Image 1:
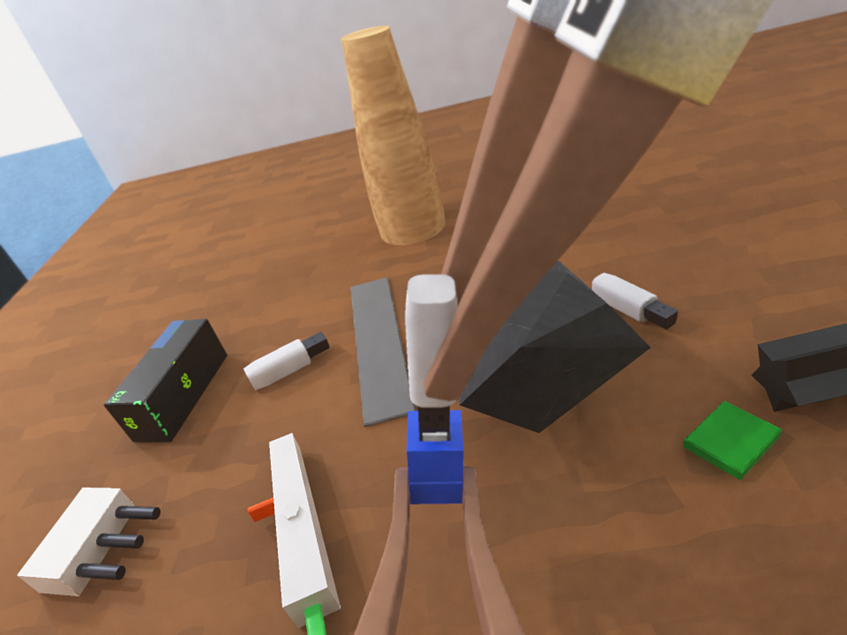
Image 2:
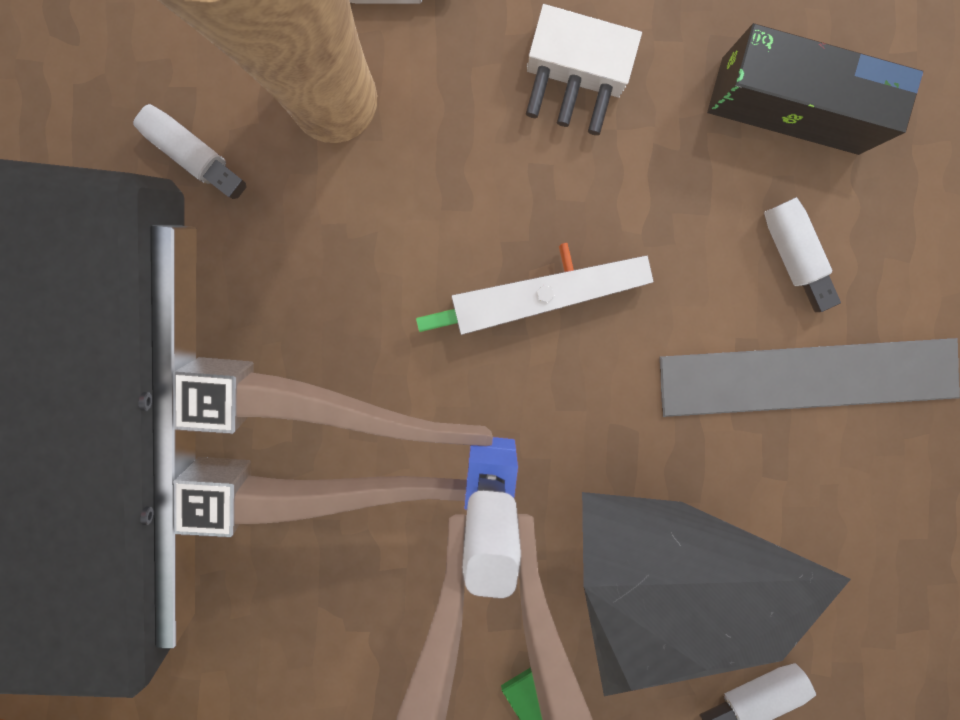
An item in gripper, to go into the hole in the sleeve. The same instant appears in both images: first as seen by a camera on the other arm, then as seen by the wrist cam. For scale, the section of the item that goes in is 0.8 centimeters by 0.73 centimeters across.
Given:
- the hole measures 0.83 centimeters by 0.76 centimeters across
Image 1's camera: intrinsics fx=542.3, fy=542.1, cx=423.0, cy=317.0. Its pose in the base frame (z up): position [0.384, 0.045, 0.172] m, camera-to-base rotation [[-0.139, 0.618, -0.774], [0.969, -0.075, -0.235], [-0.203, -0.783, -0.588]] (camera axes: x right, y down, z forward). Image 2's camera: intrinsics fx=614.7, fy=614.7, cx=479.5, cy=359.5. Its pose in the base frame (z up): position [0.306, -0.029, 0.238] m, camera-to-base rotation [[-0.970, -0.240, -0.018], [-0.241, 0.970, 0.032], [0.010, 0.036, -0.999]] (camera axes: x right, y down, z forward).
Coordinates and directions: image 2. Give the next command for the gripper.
It's lined up and straight, so guide it straight in.

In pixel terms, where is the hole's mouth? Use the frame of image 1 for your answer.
(434, 430)

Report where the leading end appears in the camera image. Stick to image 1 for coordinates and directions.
(434, 422)

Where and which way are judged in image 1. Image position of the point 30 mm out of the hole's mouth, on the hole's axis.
(433, 343)

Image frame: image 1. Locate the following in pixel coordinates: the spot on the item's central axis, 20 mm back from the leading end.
(433, 366)

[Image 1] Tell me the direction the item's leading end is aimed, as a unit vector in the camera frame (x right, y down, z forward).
[0.03, 0.80, 0.61]

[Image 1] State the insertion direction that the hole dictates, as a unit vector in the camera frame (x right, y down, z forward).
[0.03, 0.80, 0.61]

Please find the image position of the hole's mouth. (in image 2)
(490, 488)

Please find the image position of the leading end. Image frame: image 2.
(490, 492)

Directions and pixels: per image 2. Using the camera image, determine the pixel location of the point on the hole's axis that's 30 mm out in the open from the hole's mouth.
(491, 540)

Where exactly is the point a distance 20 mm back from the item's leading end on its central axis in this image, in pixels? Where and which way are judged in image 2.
(491, 525)

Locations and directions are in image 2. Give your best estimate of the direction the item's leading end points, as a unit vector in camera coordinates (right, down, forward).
[0.01, -0.21, 0.98]

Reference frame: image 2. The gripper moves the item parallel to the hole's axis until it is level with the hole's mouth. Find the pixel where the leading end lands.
(490, 487)

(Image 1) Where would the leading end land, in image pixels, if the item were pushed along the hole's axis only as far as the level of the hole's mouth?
(434, 430)
